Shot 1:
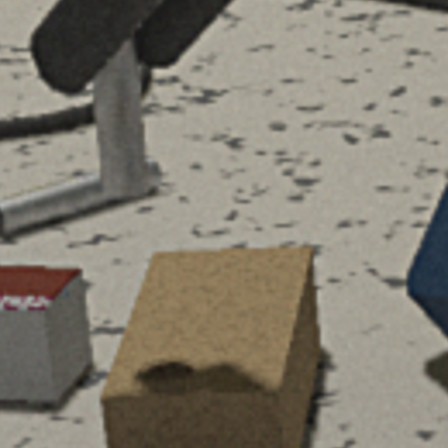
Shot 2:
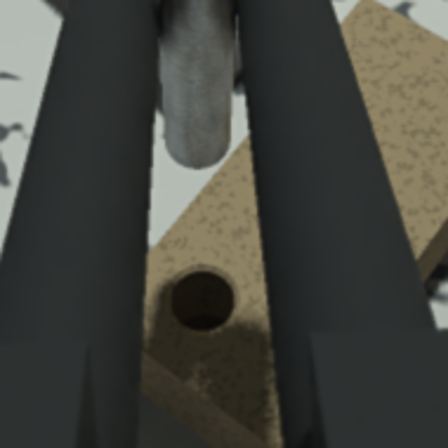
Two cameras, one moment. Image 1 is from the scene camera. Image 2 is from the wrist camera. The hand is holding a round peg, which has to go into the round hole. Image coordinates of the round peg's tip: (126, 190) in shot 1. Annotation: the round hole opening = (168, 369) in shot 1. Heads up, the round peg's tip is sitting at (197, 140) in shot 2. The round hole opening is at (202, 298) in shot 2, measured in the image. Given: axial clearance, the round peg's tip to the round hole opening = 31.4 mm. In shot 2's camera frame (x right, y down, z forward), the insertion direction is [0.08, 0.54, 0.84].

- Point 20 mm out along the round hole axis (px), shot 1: (155, 264)
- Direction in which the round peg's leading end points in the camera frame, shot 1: [0.02, 0.90, 0.44]
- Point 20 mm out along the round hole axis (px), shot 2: (199, 239)
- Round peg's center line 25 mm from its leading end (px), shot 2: (197, 29)
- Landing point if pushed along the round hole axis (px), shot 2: (202, 244)
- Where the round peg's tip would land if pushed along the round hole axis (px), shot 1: (145, 354)

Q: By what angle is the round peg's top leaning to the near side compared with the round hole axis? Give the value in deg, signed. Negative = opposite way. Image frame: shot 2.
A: 0

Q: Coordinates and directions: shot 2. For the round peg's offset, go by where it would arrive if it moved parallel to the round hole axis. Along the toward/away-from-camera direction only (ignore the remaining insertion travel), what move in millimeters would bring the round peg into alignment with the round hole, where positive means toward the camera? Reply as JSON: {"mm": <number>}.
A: {"mm": 8.4}

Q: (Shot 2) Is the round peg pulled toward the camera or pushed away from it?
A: pushed
